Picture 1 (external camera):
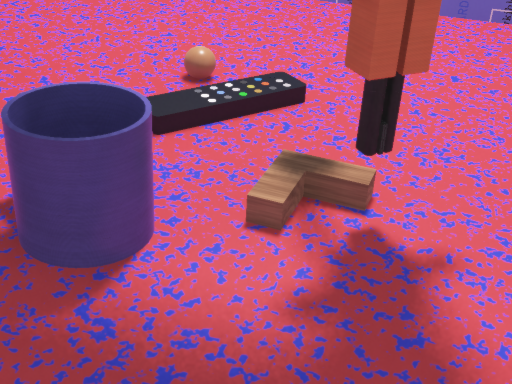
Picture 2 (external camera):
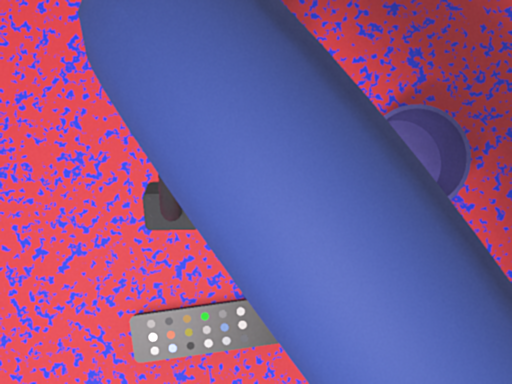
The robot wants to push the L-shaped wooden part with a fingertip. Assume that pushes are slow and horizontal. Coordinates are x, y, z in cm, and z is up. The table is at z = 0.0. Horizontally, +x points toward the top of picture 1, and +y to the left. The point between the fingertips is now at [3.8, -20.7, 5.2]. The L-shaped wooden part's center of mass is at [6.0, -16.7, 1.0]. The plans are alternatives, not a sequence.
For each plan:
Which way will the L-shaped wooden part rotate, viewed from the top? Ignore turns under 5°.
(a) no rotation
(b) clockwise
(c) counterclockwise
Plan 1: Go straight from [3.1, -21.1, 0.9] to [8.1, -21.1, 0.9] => c
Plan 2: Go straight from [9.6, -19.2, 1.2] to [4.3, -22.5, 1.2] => b
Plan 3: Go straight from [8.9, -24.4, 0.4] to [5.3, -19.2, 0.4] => b
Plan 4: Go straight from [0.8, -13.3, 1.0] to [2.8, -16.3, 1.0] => c
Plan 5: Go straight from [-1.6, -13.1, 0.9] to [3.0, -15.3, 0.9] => a
